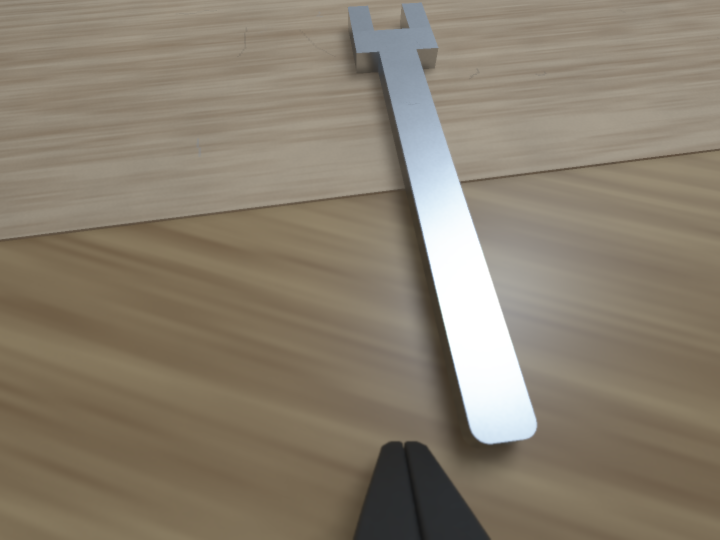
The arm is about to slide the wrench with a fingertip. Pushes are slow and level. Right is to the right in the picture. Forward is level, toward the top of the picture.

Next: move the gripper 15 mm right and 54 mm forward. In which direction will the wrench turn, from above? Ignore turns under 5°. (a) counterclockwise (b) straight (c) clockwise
a
